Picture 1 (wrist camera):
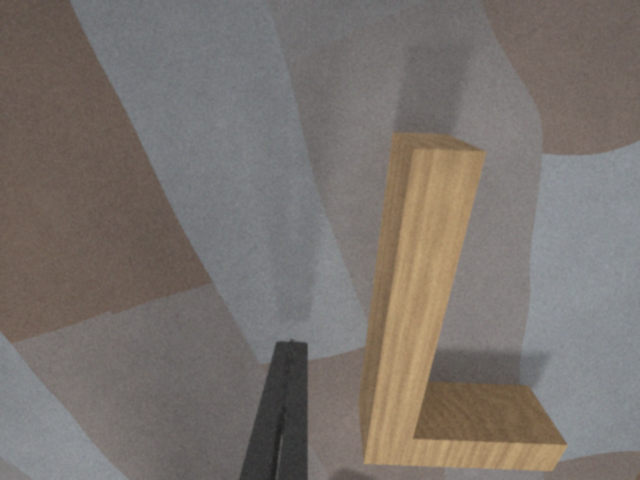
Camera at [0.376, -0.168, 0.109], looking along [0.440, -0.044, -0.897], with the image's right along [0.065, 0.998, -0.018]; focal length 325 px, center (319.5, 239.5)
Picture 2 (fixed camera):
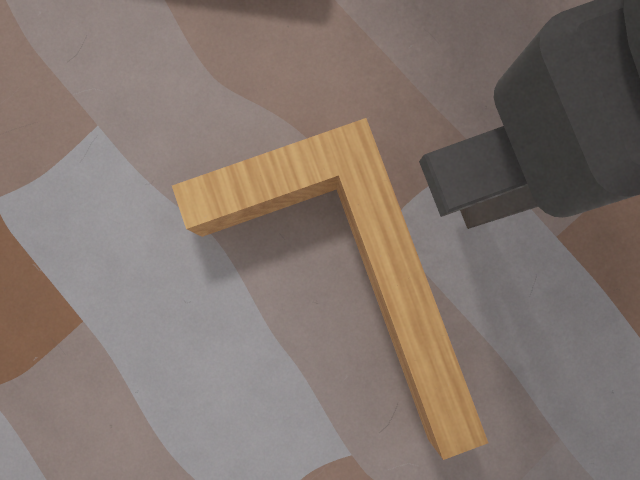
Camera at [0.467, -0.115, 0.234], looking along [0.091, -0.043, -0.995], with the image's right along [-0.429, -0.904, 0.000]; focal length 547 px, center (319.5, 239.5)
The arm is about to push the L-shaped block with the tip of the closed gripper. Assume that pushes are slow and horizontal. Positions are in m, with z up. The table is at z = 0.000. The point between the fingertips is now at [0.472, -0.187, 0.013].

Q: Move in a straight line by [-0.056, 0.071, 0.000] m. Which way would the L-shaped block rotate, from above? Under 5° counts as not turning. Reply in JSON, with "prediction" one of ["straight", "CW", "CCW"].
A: {"prediction": "CW"}

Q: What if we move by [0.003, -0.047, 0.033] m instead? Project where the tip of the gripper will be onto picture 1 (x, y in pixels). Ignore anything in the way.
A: [135, 443]

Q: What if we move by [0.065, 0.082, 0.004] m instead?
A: [481, 456]
